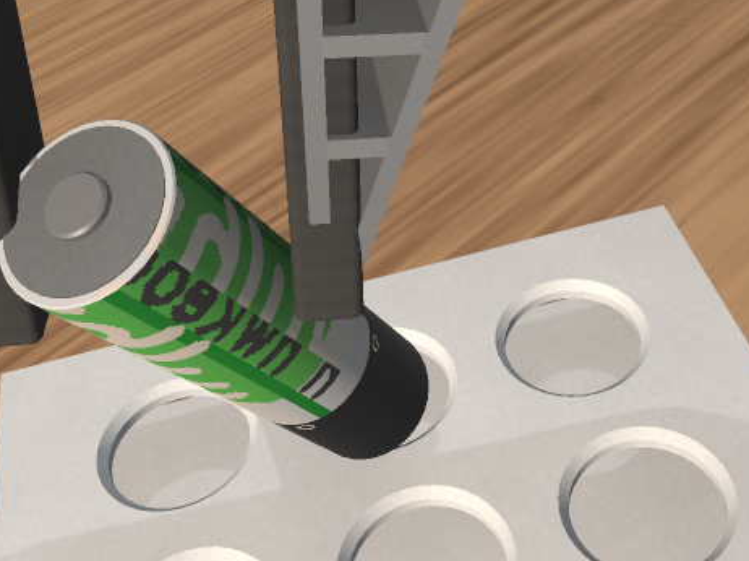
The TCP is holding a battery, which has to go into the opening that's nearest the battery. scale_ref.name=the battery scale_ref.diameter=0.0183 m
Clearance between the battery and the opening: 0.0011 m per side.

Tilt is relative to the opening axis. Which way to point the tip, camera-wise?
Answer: Toward the camera.
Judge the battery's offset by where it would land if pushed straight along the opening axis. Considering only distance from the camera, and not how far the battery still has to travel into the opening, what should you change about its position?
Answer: Move it farther from the camera
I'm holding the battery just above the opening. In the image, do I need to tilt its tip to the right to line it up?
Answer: No
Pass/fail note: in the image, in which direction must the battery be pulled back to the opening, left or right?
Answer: Right
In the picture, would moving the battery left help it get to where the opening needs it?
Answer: No
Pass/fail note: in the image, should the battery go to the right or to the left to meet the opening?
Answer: To the right
